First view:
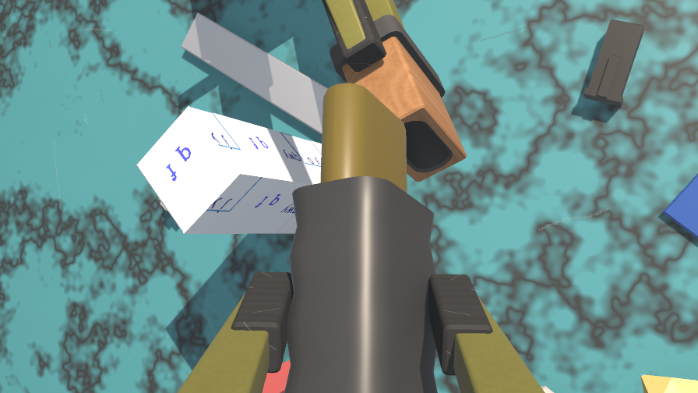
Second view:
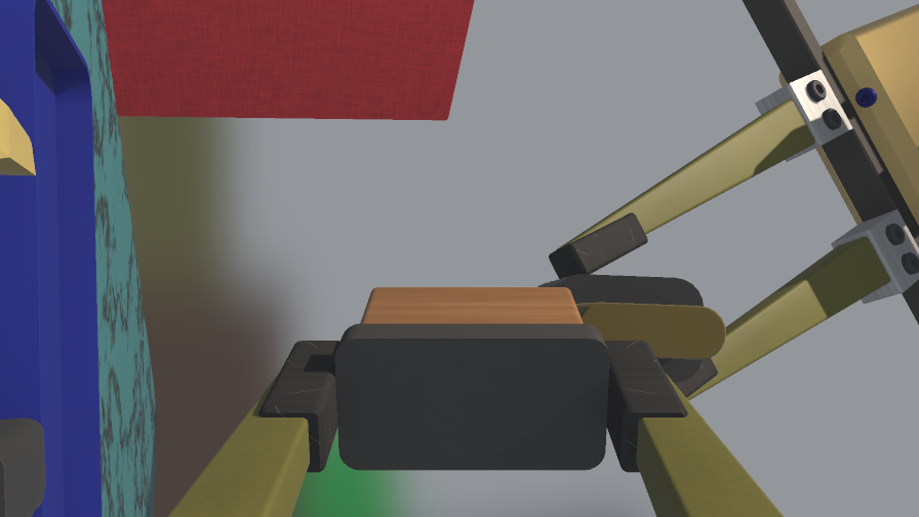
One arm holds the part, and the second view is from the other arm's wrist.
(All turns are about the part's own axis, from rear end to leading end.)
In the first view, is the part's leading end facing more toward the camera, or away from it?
away

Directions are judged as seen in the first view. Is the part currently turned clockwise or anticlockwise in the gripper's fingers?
anticlockwise
